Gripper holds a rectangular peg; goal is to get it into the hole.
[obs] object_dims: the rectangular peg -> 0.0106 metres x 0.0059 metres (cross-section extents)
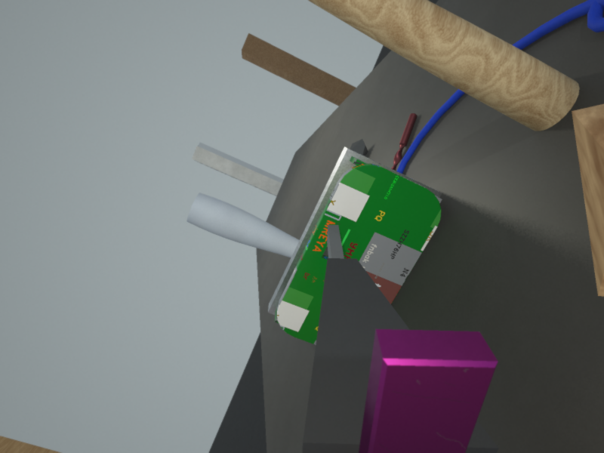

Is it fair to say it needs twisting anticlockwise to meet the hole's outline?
No
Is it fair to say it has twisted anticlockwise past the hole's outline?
Yes
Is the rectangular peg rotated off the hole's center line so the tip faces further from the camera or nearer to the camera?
Nearer
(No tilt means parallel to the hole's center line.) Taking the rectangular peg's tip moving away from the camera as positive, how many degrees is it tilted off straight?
-6°
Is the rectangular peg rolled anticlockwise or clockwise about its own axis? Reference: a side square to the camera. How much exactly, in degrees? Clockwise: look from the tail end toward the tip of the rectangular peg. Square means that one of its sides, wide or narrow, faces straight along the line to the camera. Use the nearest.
10° clockwise
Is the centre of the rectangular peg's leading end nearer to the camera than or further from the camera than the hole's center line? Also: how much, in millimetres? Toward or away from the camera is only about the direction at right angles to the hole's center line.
11.6 mm nearer
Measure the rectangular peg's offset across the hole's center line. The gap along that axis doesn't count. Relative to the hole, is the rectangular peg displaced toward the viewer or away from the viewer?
Toward the viewer
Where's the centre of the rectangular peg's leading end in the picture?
(332, 233)
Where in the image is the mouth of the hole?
(330, 251)
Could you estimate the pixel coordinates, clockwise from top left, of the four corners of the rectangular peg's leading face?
(327, 224), (338, 225), (337, 241), (326, 241)
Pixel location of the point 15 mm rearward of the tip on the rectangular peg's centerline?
(334, 246)
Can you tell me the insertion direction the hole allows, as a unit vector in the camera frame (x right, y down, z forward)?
[-0.03, -0.31, 0.95]
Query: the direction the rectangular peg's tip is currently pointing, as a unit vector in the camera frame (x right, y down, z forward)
[0.02, -0.44, 0.90]
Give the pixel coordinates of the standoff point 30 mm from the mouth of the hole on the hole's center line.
(336, 274)
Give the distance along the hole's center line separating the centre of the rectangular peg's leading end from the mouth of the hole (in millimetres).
3.2
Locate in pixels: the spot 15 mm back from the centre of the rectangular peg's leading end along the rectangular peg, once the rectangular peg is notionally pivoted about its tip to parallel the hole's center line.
(335, 242)
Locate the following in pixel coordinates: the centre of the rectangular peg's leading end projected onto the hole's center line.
(330, 253)
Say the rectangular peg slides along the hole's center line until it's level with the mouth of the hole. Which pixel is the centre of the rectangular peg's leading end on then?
(331, 231)
